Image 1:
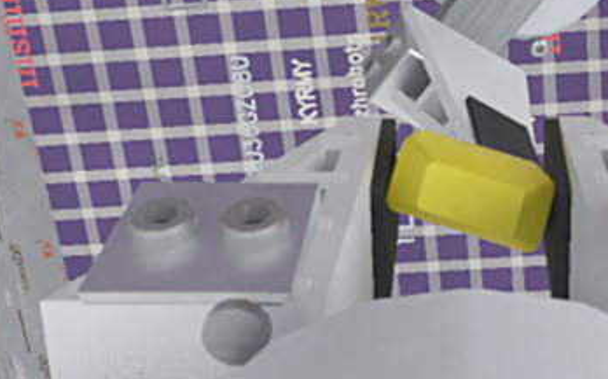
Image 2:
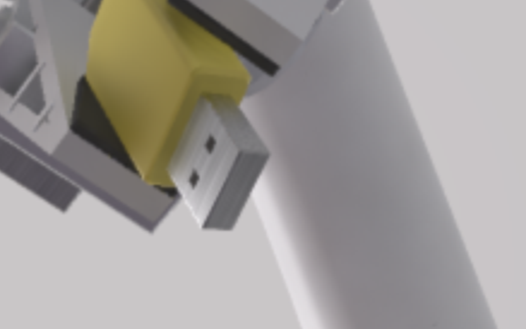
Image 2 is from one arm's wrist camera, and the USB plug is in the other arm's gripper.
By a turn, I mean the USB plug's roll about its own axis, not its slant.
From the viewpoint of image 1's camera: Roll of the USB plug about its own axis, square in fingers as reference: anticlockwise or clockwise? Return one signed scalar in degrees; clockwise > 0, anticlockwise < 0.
17
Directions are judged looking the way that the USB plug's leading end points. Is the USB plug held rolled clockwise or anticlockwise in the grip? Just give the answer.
clockwise
